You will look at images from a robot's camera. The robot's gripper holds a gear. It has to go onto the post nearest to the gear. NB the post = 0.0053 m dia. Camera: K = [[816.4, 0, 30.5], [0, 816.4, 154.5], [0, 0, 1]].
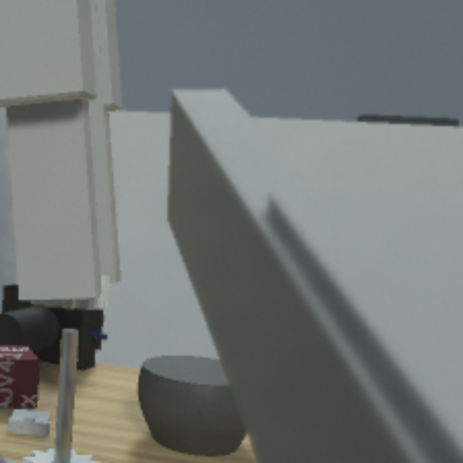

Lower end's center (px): [68, 305]
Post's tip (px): [70, 330]
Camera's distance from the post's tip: 26.3 cm
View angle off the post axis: 78°
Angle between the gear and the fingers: 8°
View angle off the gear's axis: 85°
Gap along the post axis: 7.7 mm
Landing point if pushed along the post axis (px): [66, 329]
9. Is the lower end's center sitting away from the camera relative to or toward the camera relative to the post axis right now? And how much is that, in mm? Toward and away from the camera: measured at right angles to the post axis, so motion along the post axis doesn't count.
Hard to tell from this view: probably between 2.0 mm toward and 11.0 mm away. I'd look again from closer, or from another side.
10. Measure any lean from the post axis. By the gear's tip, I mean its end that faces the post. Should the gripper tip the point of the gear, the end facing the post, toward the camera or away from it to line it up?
Away from it
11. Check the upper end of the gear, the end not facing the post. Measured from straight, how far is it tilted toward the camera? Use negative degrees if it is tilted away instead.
-5°
